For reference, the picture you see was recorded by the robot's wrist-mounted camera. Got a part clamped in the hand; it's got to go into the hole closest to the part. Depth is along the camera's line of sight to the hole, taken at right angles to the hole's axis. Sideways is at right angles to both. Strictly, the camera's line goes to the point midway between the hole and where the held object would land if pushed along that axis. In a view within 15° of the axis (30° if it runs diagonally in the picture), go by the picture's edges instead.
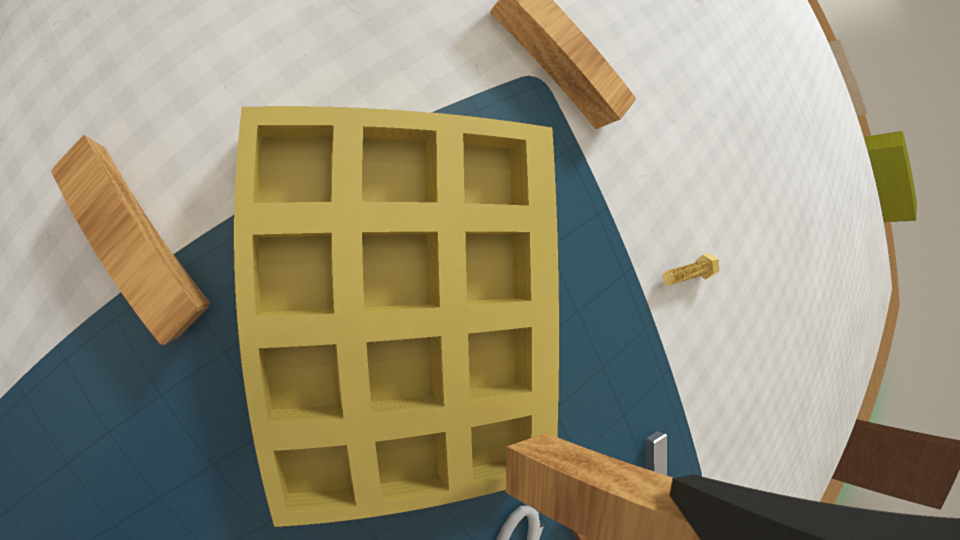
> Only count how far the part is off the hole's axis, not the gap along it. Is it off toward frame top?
Yes
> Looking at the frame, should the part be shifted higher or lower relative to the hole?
Lower
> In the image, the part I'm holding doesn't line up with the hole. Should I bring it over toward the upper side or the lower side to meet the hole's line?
lower
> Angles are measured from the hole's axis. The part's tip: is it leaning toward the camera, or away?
toward
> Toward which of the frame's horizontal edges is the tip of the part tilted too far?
Toward the bottom edge
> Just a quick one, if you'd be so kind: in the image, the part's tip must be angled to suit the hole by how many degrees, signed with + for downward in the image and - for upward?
-10°
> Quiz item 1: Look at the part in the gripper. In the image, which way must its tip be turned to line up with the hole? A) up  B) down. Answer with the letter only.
A
